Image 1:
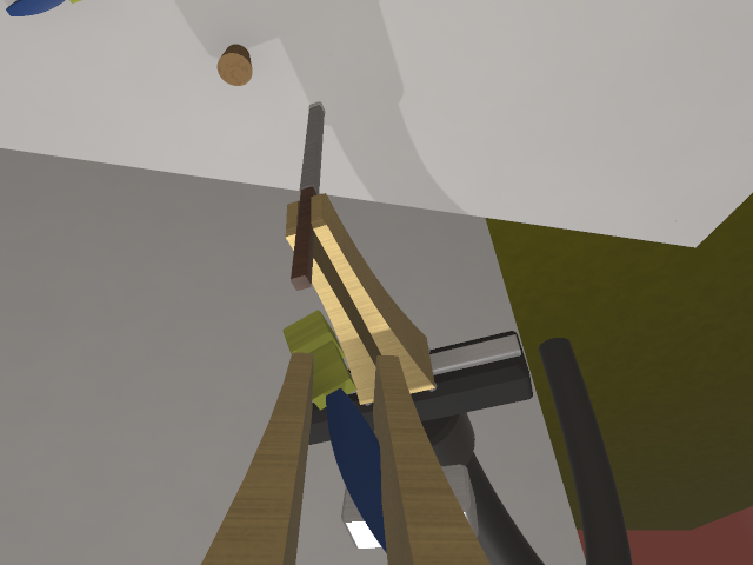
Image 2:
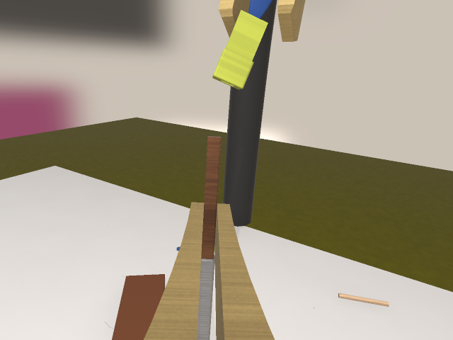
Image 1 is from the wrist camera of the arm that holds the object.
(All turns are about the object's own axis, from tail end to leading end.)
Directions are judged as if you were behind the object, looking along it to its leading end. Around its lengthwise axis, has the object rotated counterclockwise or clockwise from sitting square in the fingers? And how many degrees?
counterclockwise, 25 degrees

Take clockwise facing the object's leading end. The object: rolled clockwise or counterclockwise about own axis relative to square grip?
clockwise

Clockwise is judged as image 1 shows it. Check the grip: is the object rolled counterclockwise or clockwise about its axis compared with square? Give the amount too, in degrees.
counterclockwise, 25 degrees

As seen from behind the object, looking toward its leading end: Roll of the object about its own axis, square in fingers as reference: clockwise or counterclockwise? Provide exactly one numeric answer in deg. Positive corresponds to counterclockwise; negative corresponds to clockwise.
25
